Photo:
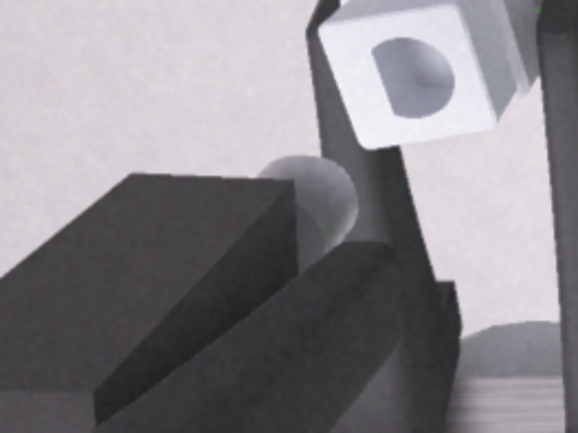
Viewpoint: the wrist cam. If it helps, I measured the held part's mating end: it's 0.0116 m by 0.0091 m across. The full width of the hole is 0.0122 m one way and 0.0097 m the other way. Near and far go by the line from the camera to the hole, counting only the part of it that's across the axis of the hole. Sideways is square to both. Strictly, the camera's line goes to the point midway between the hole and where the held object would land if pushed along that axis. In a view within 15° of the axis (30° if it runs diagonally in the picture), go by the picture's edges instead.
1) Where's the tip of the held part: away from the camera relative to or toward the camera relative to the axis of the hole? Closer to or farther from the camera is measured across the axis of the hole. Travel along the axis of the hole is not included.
away
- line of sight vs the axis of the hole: 32 degrees
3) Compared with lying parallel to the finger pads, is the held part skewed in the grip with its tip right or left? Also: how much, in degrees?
left, 6 degrees
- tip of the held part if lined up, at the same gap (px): [319, 187]
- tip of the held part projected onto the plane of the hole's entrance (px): [403, 82]
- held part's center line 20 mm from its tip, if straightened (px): [227, 295]
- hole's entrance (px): [408, 78]
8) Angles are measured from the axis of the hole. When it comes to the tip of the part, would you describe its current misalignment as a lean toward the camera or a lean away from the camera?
Away
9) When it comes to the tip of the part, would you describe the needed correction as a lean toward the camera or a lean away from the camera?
Toward
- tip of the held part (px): [313, 191]
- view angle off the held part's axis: 32 degrees
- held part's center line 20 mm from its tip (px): [234, 280]
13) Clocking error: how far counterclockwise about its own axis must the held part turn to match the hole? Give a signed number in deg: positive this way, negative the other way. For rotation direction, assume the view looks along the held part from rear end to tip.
+15
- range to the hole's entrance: 18.9 cm
